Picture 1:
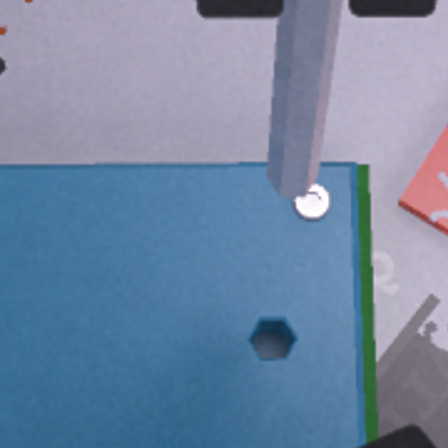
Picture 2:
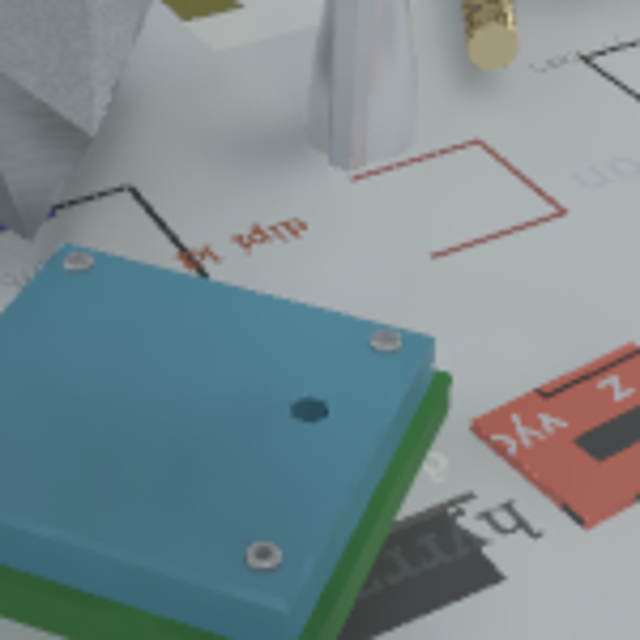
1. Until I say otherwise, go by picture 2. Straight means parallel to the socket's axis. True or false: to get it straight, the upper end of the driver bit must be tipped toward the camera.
True
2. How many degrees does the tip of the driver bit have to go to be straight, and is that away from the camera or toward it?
2.3°, away from the camera
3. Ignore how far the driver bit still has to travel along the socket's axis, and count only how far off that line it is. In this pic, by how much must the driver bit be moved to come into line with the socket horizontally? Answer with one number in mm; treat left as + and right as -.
+3.8 mm
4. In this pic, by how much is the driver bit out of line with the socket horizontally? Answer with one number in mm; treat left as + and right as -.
-3.8 mm
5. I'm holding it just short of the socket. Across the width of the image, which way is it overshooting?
To the right.
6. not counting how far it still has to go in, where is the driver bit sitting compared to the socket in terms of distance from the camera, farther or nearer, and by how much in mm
farther, 7.4 mm
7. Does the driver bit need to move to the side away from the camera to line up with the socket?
No
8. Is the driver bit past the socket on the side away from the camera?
Yes
